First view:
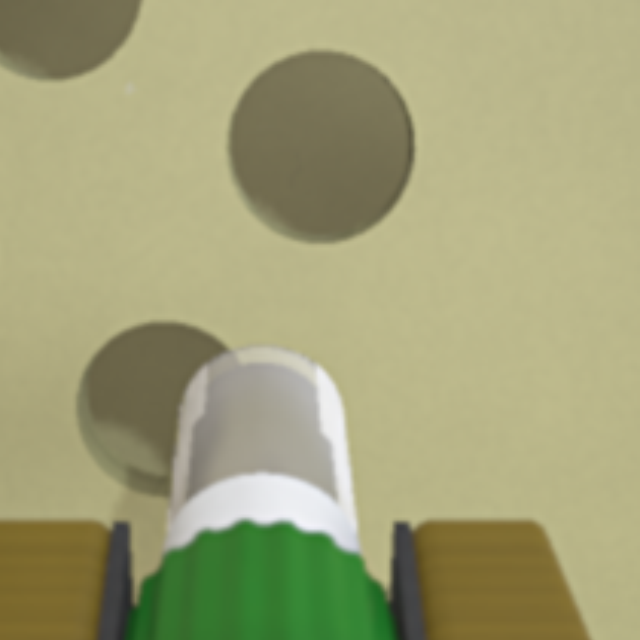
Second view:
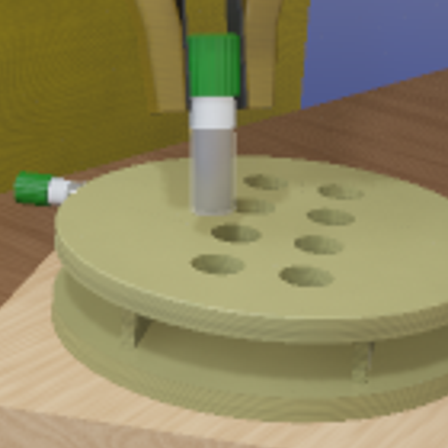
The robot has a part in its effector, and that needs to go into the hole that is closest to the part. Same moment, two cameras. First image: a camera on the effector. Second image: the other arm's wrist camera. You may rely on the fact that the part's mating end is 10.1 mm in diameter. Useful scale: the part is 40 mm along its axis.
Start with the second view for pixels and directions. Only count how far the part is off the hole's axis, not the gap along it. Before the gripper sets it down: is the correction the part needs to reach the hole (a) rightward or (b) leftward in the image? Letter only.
a

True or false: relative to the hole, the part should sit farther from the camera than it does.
True

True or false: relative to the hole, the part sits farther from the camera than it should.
False

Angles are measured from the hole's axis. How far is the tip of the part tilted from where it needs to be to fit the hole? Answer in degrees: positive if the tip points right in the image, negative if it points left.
+5°

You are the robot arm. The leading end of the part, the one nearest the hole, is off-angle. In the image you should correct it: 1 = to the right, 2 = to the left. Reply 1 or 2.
2

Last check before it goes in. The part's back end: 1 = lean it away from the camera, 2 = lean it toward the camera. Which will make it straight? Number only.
2

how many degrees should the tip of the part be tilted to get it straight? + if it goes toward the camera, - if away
-9°

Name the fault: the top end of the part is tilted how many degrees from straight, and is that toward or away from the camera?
9 degrees away from the camera
